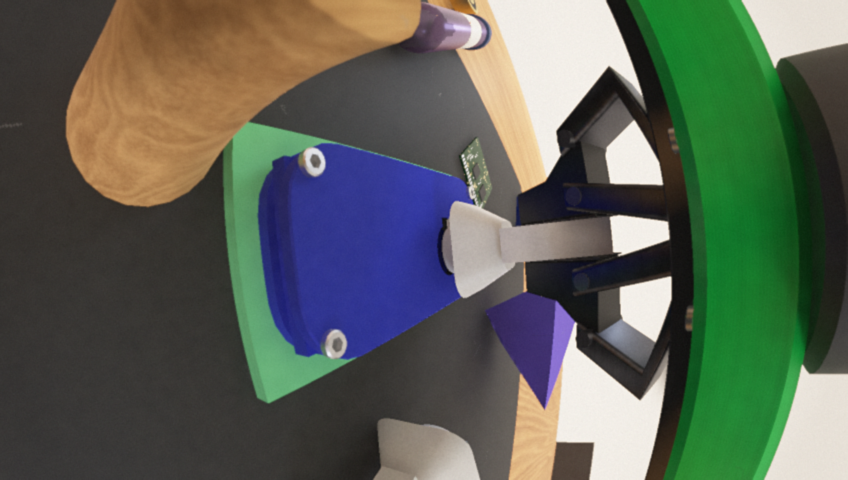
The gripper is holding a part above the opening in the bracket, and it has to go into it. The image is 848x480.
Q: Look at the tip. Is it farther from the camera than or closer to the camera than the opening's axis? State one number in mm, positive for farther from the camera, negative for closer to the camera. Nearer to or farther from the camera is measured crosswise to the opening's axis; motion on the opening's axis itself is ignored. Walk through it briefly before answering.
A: Tip at [451, 250], opening at [448, 250]
Gap along the axis ≈ 0.2 mm
Pushed straight in, it lands at [451, 250]
Its miss has a component of 3.1 px farther from the camera
Scale that way ≈ 1.18 px/mm
Offset = 3.1 / 1.18 = 2.6 mm
=> +2.6
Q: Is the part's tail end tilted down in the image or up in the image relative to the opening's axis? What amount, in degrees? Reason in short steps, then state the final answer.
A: Tip at [451, 250]
50 mm back along its center line: [602, 235]
If it were straight, that would be at [602, 235]
The difference has a component of 0.0 px up in the image
At about 3.34 px/mm, that's 0.0 / 3.34 = 0.0 mm
Its tail end leans asin(0.0 / 50) = 0° that way
=> 0°
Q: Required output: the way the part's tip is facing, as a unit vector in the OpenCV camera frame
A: [-0.88, 0.10, 0.47]
